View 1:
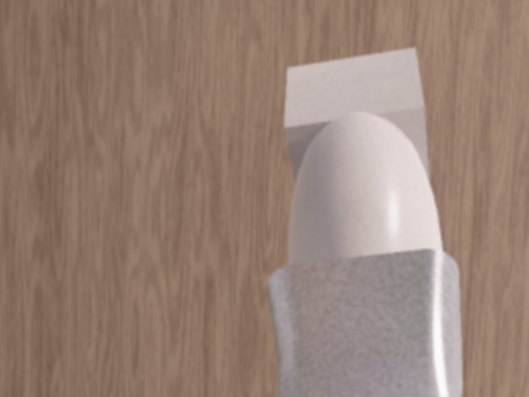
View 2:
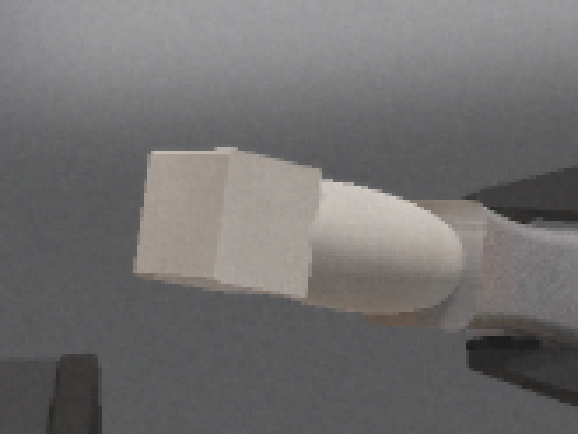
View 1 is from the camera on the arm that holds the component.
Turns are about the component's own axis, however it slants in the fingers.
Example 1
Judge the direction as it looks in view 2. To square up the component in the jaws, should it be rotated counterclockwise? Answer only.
Yes
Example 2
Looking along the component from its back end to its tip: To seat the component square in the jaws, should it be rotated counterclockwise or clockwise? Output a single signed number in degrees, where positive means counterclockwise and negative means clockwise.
-10
